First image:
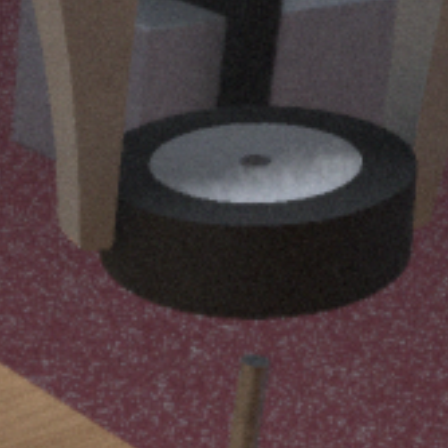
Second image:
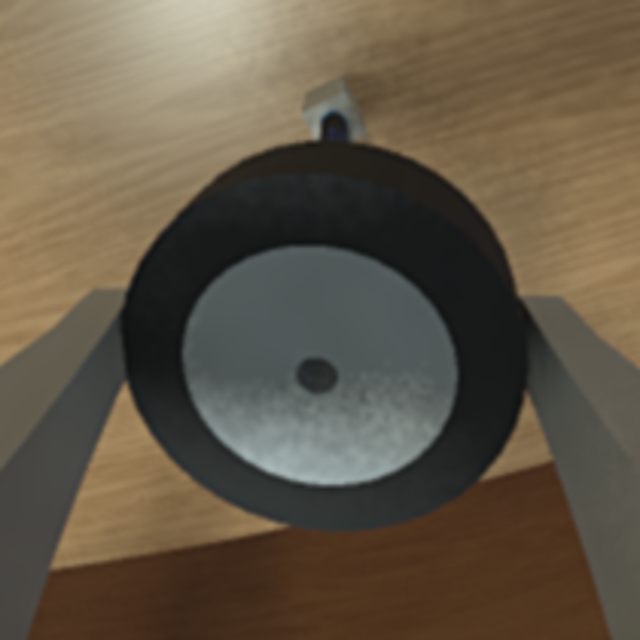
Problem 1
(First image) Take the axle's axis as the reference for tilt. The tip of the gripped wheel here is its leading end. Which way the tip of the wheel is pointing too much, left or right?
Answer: It points too much to the right.
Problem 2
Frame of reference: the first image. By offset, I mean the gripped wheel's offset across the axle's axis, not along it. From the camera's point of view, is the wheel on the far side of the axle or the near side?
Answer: The far side
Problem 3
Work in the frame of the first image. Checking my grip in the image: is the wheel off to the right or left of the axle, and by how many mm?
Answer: Left, 2 mm
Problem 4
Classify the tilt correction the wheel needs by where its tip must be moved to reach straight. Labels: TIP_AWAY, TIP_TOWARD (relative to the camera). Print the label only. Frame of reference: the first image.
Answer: TIP_TOWARD
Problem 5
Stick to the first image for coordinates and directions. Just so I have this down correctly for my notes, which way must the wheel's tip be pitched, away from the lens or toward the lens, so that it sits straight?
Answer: Toward
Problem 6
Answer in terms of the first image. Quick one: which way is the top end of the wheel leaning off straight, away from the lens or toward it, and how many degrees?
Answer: Toward the lens, 4.1°
